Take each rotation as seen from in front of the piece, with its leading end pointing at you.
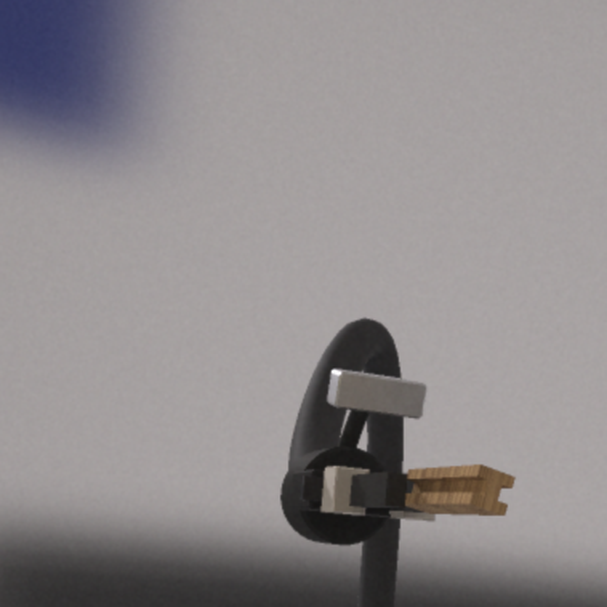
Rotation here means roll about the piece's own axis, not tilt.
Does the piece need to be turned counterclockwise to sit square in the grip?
yes
